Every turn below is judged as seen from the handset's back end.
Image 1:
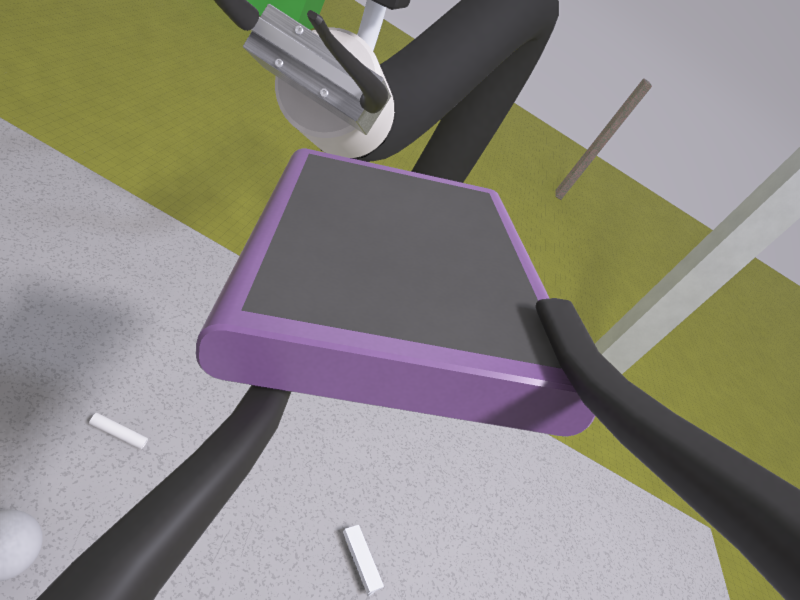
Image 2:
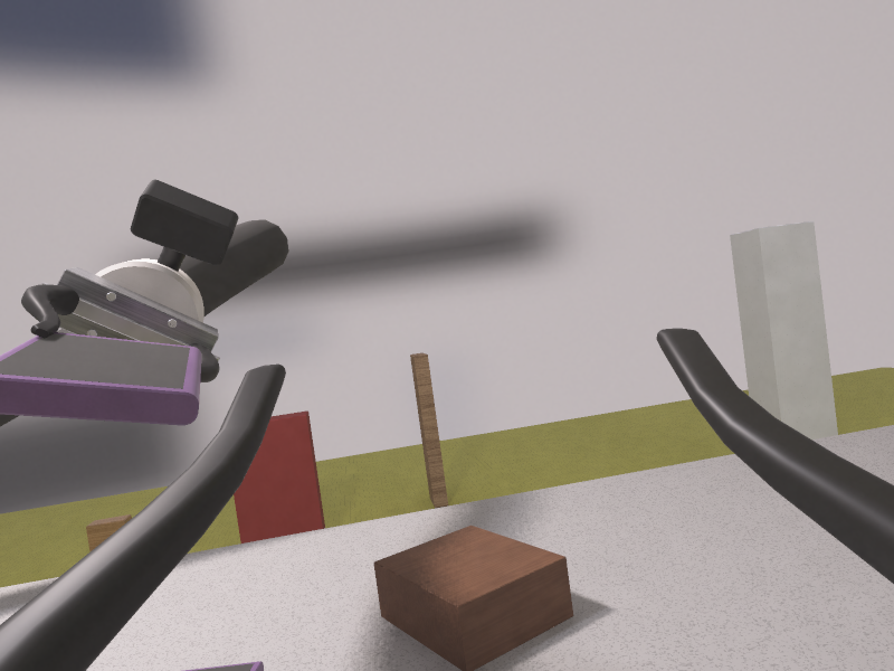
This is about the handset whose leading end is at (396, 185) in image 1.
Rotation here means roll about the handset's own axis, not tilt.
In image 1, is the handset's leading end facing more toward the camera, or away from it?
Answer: Away
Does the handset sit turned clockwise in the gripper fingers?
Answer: Yes
